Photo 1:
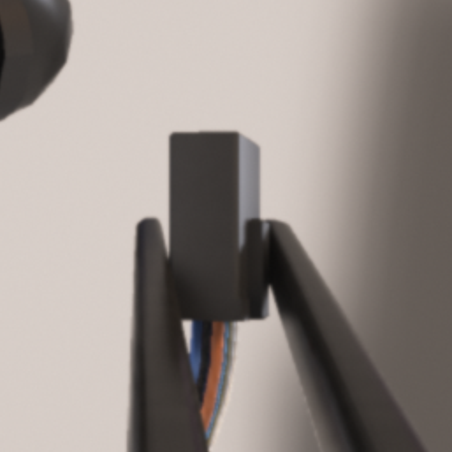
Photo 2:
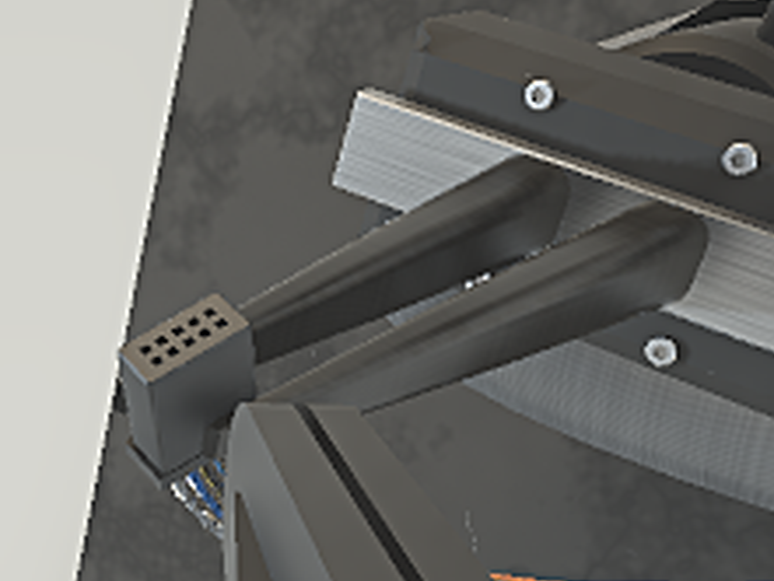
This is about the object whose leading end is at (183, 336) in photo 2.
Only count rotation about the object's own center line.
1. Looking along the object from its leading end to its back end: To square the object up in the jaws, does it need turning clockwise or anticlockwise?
Anticlockwise
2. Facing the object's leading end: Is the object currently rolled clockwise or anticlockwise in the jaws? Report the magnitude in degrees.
Clockwise, 19 degrees
